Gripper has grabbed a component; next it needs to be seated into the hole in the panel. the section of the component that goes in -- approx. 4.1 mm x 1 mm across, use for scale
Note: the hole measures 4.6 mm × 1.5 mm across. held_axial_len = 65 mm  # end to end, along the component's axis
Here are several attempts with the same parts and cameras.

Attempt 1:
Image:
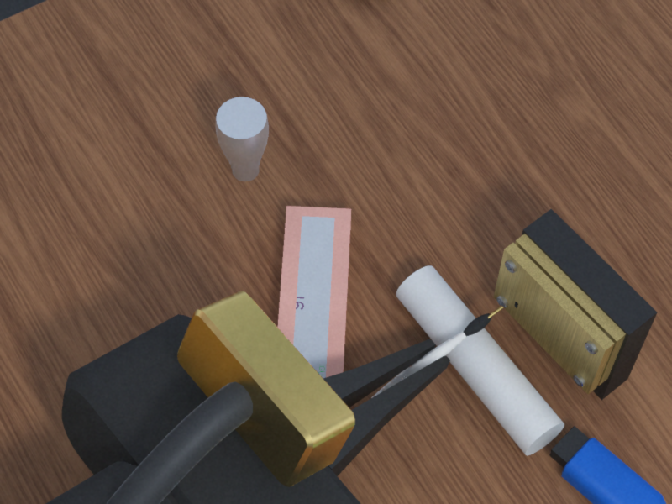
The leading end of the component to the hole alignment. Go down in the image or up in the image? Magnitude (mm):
down, 2.8 mm
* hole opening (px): [516, 304]
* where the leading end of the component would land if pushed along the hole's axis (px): [511, 299]
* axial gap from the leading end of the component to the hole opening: 4.9 mm

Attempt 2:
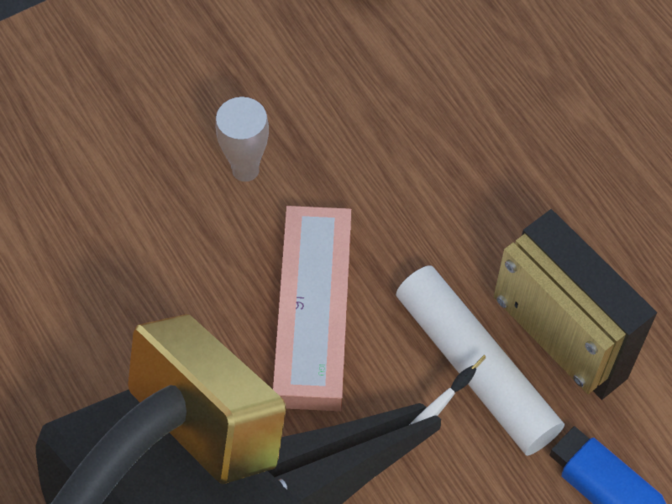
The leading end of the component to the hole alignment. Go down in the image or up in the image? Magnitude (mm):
up, 8.6 mm
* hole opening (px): [516, 304]
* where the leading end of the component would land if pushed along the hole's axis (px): [532, 319]
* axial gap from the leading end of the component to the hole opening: 25.6 mm

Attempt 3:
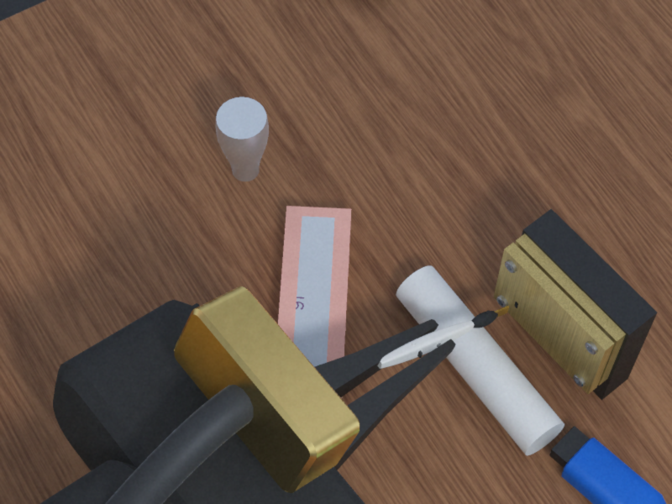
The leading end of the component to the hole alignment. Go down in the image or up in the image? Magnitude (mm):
down, 0.7 mm
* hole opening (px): [516, 304]
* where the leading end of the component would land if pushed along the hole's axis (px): [517, 301]
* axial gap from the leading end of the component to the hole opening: 5.3 mm

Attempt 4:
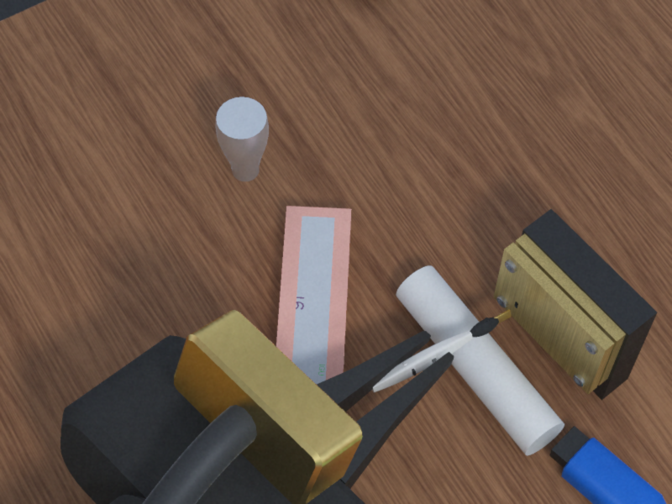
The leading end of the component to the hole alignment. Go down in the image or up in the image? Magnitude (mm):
up, 1.1 mm
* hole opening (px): [516, 304]
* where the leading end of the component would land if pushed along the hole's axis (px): [520, 305]
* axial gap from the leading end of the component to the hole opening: 5.5 mm

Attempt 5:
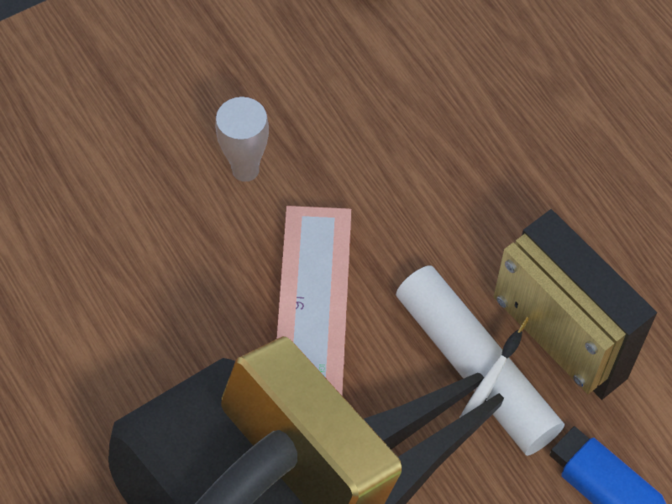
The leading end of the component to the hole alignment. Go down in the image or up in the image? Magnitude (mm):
up, 7.2 mm
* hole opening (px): [516, 304]
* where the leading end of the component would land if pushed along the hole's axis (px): [528, 317]
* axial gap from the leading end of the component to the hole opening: 0.6 mm

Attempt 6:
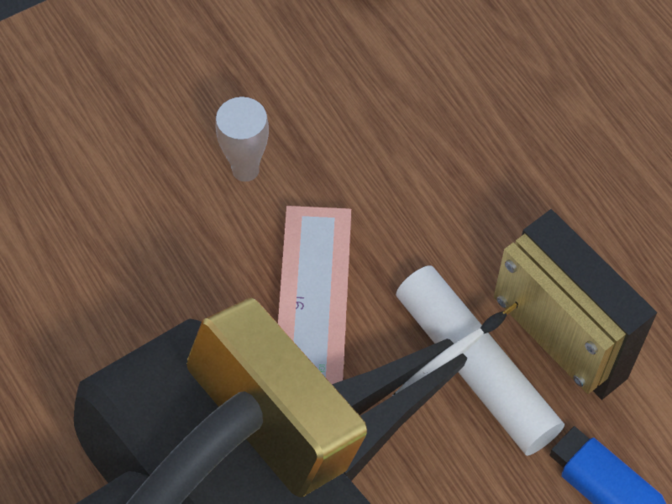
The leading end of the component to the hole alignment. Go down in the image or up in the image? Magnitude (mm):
0.0 mm
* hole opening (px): [516, 304]
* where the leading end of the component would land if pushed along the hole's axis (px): [516, 304]
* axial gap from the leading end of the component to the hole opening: 0.1 mm

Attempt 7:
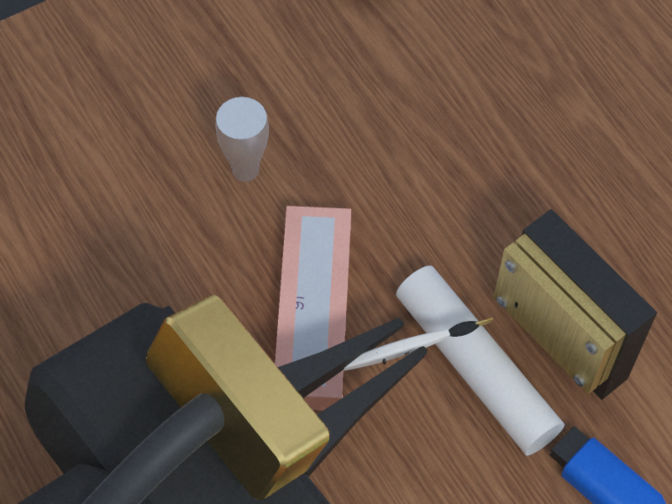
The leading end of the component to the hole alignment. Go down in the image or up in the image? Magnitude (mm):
down, 1.1 mm
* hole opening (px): [516, 304]
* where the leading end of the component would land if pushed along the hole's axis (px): [516, 300]
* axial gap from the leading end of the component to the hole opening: 13.6 mm

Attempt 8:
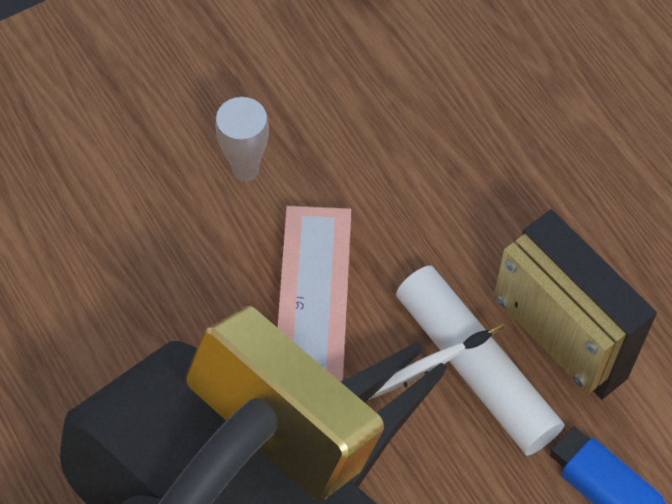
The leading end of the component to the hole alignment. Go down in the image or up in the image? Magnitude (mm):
up, 3.7 mm
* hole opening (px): [516, 304]
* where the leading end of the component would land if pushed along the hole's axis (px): [521, 312]
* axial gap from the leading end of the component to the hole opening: 9.6 mm
